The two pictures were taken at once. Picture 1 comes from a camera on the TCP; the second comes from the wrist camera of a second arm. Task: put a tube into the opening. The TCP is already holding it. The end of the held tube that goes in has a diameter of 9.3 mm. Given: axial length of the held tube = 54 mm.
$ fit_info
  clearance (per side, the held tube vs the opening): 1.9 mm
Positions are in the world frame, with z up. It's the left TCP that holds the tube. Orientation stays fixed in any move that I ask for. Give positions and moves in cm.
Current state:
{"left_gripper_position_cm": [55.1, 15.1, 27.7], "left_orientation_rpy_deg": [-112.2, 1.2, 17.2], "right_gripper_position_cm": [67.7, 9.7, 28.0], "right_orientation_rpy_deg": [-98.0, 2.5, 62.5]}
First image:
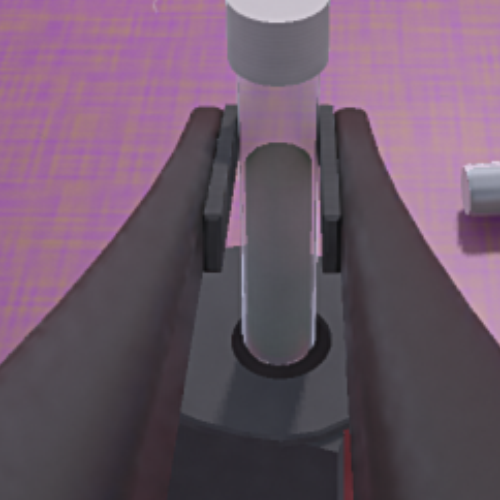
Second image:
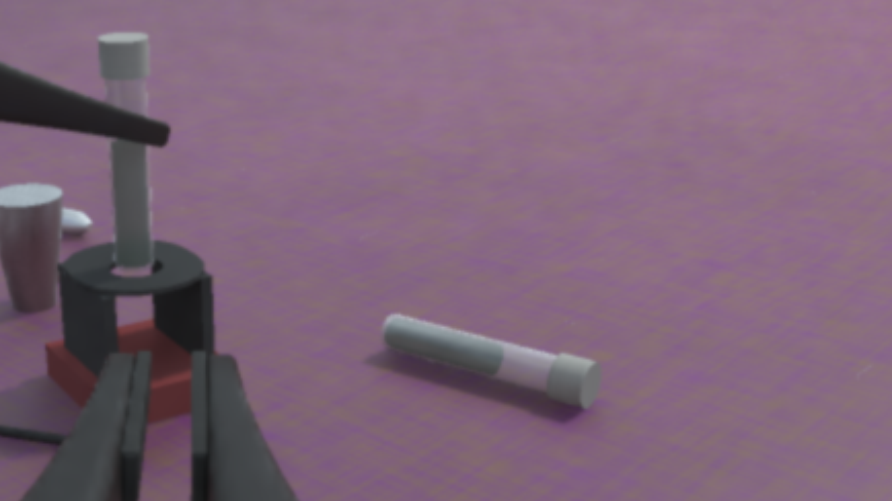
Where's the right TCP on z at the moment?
28.0
